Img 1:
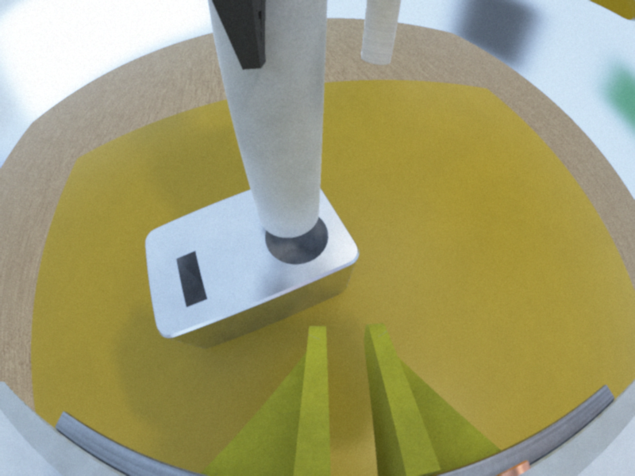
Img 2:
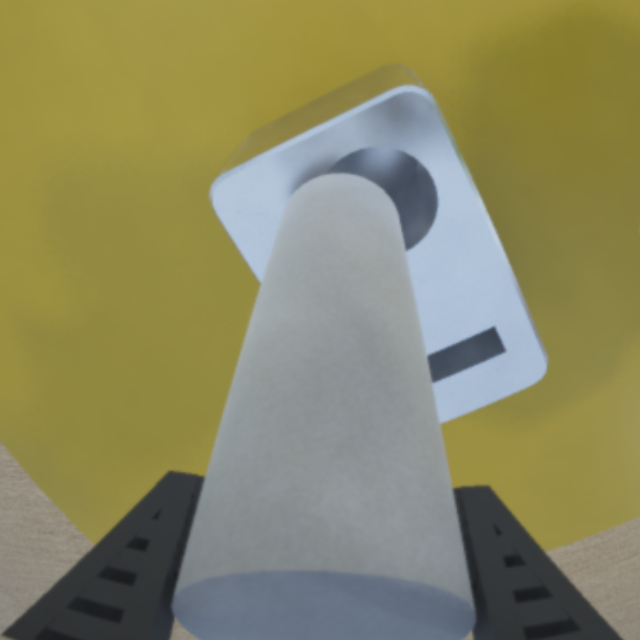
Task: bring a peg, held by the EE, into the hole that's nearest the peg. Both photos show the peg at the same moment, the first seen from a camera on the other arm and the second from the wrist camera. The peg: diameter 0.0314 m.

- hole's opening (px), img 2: [377, 205]
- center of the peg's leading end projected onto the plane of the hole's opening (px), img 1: [290, 218]
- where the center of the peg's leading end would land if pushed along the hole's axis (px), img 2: [340, 219]
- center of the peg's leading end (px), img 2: [340, 229]
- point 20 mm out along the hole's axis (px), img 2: [381, 237]
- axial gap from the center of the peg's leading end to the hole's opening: 6.7 mm
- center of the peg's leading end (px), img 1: [289, 211]
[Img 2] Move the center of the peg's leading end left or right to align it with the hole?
right
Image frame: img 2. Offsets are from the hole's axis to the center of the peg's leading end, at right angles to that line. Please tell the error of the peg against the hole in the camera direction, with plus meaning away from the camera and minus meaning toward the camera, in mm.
+3.9 mm
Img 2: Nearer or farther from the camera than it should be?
farther
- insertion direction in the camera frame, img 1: [-0.02, 0.50, 0.87]
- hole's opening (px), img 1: [296, 235]
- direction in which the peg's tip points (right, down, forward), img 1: [-0.02, 0.50, 0.87]
